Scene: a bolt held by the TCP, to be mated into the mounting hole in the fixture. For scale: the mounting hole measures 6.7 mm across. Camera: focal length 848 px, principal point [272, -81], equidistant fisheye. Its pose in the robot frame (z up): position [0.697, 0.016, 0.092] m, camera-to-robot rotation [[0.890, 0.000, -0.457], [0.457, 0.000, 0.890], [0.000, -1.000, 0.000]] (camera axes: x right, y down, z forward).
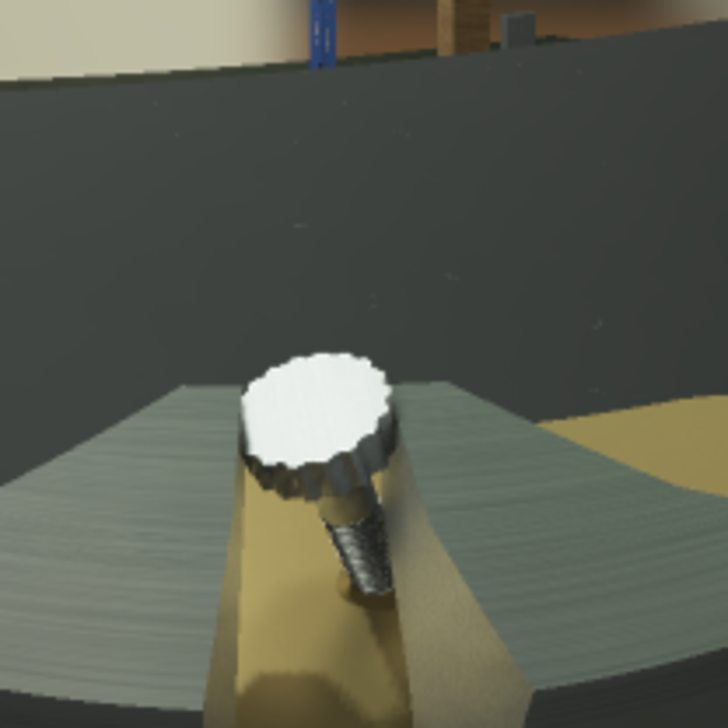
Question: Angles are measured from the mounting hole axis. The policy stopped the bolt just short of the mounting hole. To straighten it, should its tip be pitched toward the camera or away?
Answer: Its tip should be pitched toward the camera.
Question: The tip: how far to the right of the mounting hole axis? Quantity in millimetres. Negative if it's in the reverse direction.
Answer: 0
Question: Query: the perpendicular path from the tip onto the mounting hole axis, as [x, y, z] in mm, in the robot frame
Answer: [-0.5, 2.0, 0.0]
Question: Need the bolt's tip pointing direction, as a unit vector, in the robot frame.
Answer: [0.17, 0.29, -0.94]
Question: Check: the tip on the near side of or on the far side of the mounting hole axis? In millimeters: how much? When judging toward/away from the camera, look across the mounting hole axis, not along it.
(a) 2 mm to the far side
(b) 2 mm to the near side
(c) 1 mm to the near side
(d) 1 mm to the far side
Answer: b
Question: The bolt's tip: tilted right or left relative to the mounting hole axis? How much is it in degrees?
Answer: 14 degrees right
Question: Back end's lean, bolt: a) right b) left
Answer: b
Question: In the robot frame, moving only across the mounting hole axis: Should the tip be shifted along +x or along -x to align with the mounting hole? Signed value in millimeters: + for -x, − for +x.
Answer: 0
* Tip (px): [378, 574]
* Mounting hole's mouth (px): [379, 582]
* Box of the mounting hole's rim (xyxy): [348, 564, 409, 602]
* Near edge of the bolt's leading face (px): [378, 595]
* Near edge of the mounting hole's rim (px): [377, 602]
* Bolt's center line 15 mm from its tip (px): [345, 496]
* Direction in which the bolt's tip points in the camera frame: [0.28, 0.94, 0.18]
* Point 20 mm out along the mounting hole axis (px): [389, 447]
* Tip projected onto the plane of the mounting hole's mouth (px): [376, 595]
